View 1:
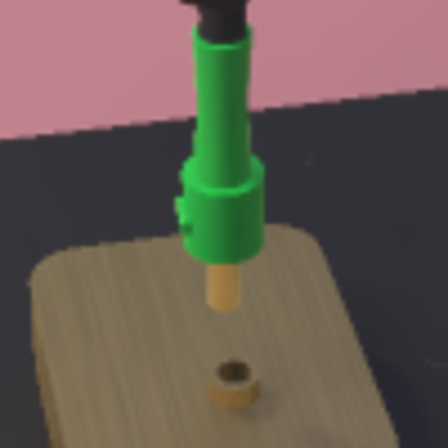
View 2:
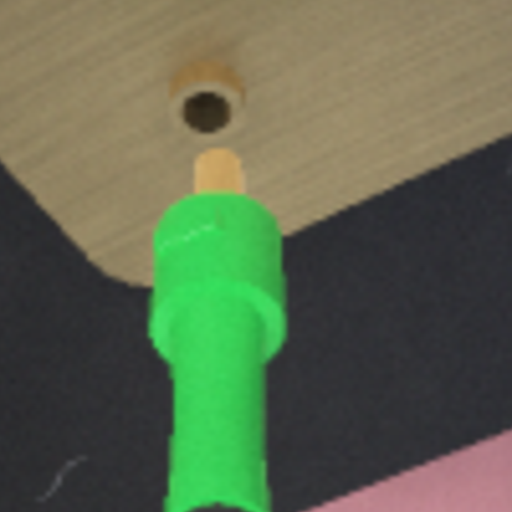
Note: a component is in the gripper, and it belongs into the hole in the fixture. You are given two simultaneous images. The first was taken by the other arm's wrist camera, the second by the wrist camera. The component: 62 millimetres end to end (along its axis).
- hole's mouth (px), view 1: (234, 372)
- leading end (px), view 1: (224, 302)
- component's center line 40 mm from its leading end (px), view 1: (222, 47)
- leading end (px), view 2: (218, 165)
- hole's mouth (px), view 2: (206, 112)
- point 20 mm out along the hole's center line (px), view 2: (205, 248)
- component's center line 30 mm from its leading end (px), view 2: (218, 408)
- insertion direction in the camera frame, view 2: [0.00, -0.80, 0.59]
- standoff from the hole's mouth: 10.7 mm
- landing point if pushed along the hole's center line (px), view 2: (218, 97)
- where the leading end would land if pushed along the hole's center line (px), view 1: (224, 364)
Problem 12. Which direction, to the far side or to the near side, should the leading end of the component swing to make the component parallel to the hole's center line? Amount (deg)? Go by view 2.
0 deg
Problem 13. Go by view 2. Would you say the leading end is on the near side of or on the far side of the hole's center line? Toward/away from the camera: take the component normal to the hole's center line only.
near side
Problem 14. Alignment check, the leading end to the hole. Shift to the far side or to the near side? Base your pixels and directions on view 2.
far side
